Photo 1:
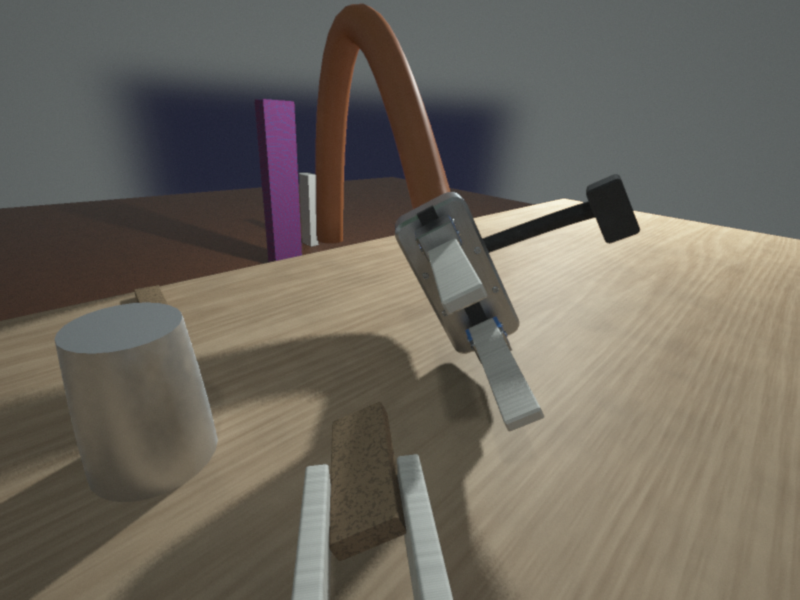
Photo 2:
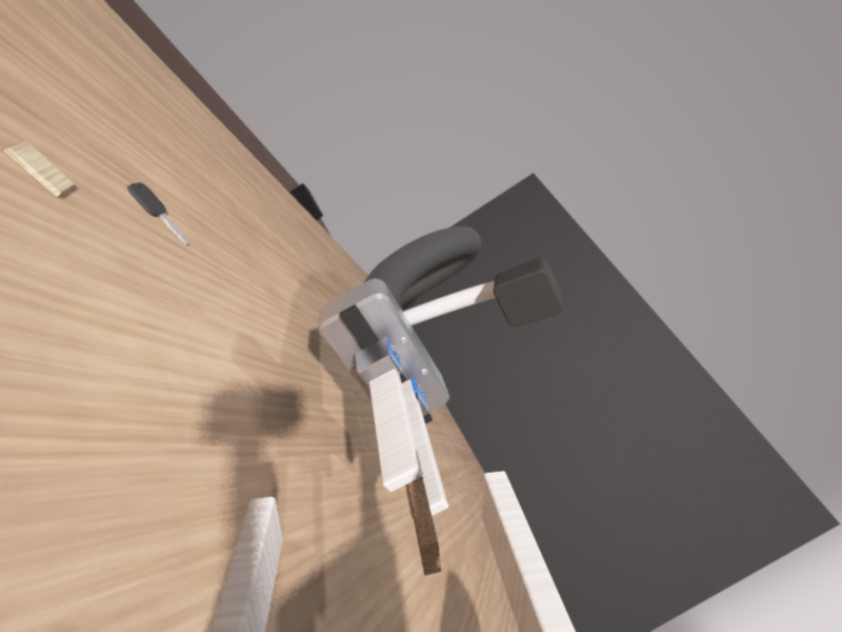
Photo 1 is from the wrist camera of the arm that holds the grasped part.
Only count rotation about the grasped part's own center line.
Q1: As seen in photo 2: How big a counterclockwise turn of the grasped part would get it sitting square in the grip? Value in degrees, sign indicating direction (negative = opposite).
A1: 22
